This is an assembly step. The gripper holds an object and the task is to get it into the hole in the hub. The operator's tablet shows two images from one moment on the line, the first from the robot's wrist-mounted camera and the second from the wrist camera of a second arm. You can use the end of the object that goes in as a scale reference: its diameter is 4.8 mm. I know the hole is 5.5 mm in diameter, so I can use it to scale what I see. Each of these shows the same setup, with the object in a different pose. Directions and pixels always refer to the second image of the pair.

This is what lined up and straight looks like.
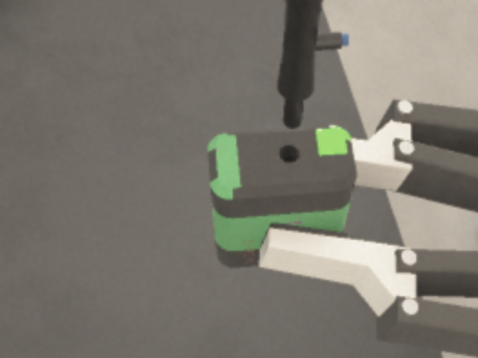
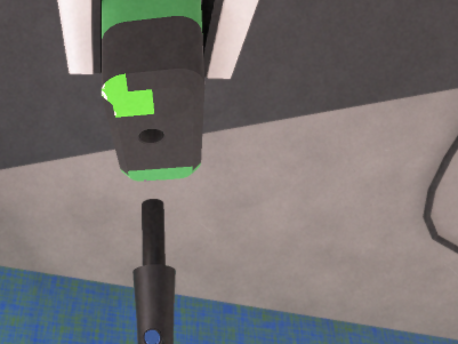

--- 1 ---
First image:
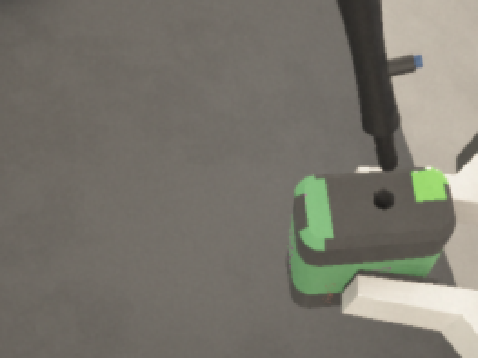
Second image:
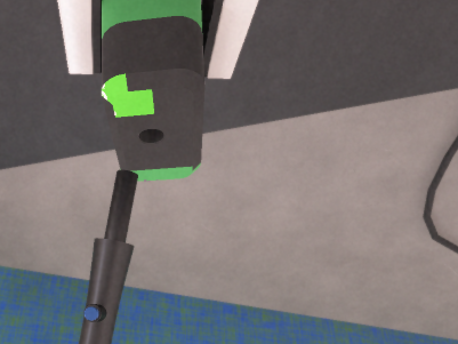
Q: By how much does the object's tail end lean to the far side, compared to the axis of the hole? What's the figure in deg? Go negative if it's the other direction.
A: 15.0
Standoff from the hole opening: 9 mm

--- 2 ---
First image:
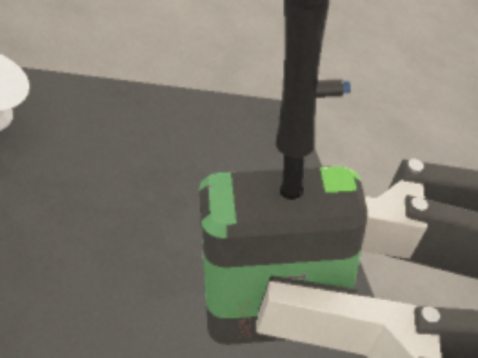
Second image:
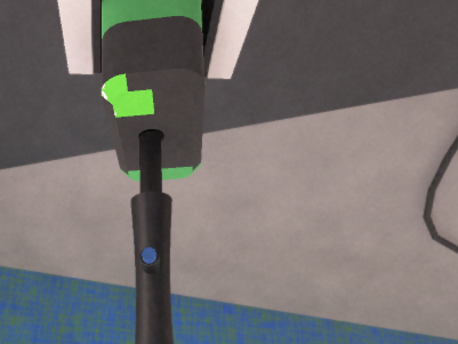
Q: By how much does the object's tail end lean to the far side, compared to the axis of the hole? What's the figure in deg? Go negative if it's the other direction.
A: 0.0
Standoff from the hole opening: 0 mm

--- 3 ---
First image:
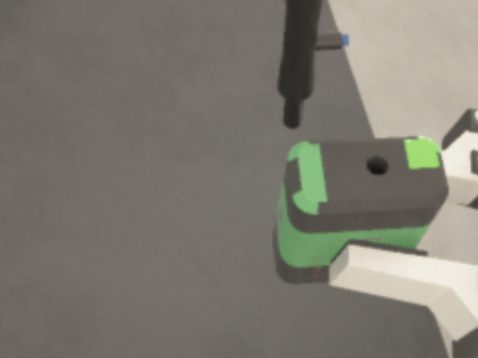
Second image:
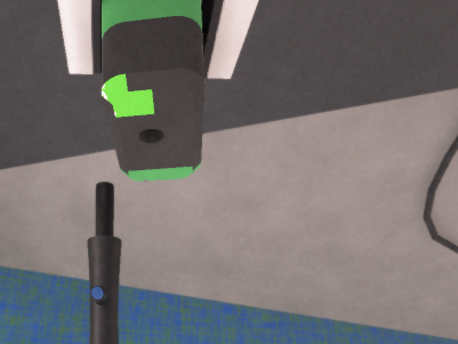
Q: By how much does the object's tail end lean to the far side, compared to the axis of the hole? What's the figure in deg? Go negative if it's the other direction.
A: 3.1
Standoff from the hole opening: 0 mm

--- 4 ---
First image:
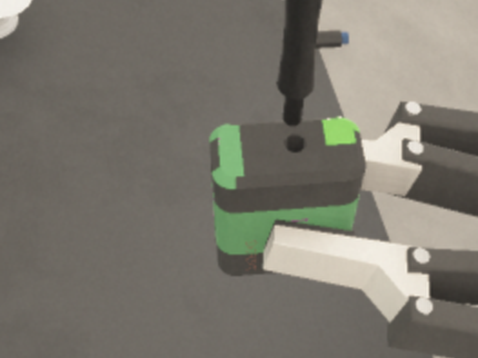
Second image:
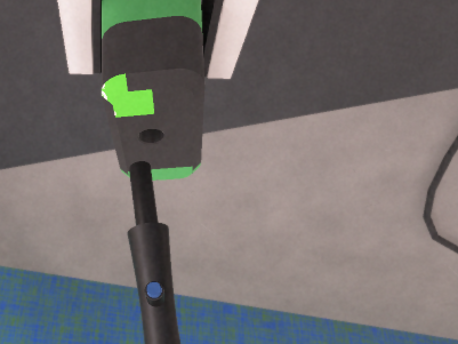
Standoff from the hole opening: 7 mm

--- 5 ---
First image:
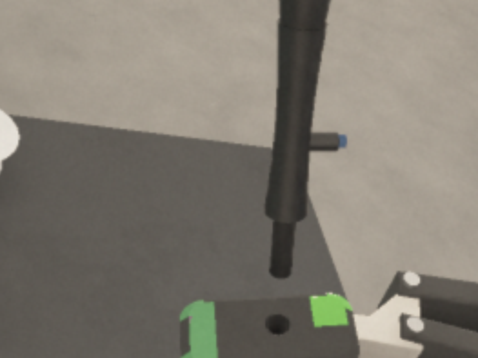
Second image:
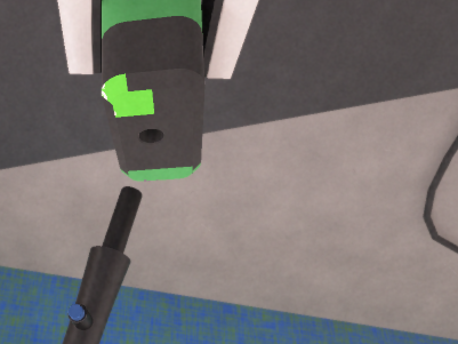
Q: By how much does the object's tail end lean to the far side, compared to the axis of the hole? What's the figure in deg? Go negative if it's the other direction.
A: -1.6
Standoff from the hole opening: 13 mm
